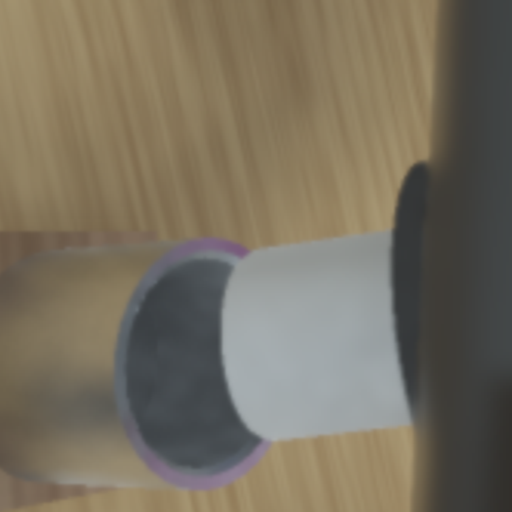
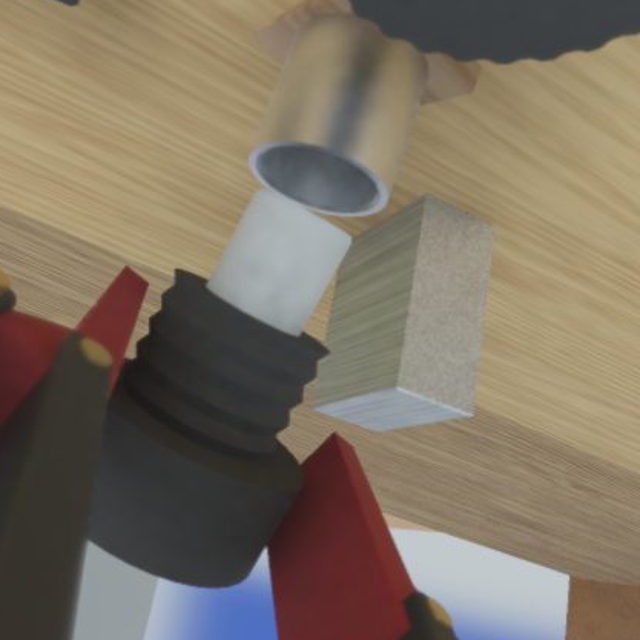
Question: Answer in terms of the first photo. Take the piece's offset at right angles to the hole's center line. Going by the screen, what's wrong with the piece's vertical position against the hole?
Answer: It's high
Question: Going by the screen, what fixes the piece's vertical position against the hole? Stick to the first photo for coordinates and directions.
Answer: Bring it lower
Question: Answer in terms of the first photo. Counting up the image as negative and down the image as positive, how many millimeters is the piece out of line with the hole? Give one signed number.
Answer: -2 mm
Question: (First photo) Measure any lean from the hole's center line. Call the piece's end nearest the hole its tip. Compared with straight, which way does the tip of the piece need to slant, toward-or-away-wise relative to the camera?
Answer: Away from the camera
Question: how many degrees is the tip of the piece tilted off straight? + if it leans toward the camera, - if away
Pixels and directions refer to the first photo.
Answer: +20°
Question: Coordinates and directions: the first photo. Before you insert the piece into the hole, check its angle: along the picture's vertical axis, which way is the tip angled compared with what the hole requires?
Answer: Down
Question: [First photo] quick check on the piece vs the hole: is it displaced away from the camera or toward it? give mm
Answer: away from the camera, 2 mm
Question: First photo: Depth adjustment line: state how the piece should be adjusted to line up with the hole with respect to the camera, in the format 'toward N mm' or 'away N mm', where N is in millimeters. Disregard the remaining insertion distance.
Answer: toward 2 mm
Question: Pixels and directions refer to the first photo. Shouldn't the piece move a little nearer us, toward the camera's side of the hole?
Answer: Yes
